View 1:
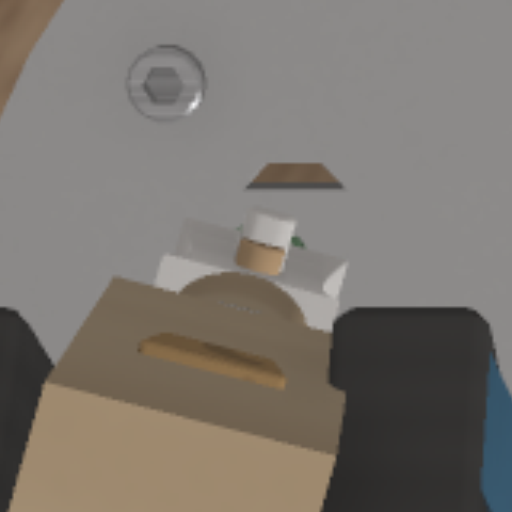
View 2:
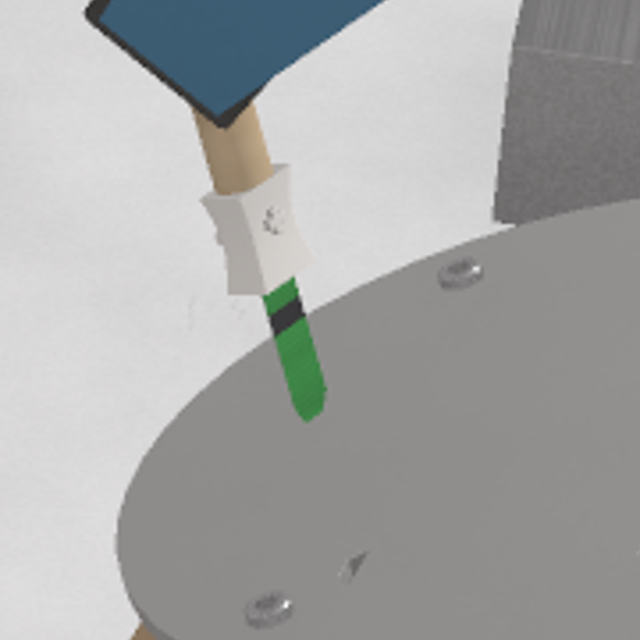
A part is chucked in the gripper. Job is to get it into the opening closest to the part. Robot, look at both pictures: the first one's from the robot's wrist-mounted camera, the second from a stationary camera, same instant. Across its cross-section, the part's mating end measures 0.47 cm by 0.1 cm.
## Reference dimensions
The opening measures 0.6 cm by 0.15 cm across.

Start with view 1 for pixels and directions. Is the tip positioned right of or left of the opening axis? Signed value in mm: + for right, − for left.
1.6
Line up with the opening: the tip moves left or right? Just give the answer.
Left
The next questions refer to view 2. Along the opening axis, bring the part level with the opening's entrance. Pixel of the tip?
(356, 559)
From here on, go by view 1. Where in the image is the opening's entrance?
(294, 176)
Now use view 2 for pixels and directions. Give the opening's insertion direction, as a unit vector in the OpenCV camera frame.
[0.29, 0.85, 0.45]
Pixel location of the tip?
(312, 417)
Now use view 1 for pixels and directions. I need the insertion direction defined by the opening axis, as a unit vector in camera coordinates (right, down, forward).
[0.00, -0.13, 0.99]
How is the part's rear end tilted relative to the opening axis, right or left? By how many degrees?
Right, 7°
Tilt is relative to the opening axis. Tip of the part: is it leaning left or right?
Left.
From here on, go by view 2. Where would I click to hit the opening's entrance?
(350, 568)
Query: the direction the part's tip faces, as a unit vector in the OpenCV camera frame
[0.28, 0.90, 0.34]
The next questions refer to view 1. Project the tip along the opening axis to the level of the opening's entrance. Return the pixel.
(321, 178)
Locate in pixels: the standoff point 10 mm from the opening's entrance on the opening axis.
(261, 211)
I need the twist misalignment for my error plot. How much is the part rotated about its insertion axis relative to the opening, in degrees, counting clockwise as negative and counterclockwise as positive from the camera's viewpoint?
-17°
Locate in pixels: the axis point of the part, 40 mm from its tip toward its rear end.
(201, 426)
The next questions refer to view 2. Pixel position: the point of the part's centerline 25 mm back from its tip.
(238, 162)
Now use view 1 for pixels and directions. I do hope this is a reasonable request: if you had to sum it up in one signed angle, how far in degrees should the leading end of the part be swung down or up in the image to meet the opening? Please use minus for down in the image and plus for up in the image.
+2°
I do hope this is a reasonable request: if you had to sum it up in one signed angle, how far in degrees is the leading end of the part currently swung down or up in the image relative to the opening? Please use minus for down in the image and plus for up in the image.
-2°
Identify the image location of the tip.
(272, 233)
